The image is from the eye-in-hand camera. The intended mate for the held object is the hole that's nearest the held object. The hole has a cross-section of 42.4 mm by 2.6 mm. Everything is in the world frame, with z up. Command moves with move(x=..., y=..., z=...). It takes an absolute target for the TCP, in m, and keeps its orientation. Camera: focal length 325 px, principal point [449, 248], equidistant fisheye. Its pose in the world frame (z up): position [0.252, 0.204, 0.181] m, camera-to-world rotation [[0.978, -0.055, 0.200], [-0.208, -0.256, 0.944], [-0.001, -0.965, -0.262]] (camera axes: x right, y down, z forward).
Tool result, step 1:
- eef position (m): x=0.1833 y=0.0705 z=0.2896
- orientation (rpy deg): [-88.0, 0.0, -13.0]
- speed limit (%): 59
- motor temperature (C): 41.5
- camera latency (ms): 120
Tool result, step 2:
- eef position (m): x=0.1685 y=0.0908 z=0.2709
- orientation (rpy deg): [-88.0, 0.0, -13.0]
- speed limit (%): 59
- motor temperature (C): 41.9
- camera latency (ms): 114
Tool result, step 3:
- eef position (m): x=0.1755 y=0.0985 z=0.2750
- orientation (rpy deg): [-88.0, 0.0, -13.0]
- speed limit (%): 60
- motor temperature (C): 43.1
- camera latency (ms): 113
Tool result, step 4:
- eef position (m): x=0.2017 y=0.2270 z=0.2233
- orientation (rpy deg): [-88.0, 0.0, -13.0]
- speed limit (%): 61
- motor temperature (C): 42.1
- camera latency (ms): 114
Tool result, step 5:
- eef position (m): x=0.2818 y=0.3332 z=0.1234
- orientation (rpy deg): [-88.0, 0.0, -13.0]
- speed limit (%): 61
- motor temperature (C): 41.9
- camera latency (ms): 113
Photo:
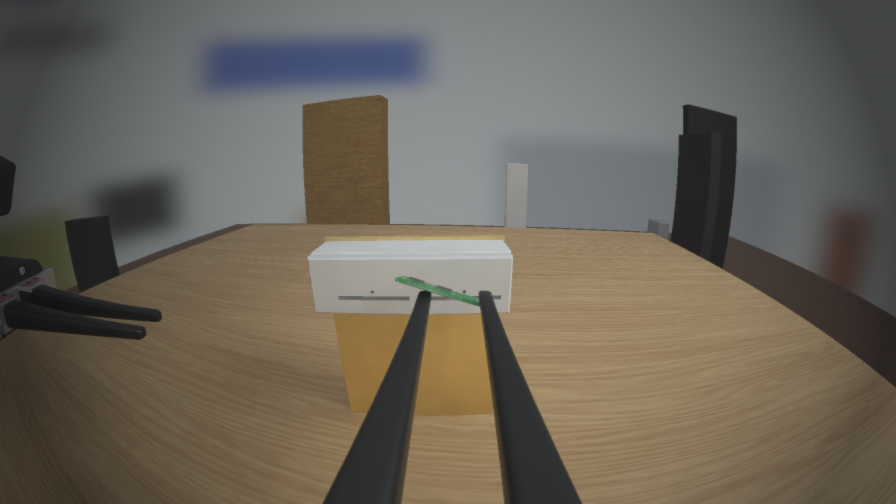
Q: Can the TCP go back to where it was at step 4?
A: move(x=0.2017, y=0.2270, z=0.2233)
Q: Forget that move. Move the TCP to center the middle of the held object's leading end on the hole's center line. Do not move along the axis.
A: move(x=0.2947, y=0.3308, z=0.1138)
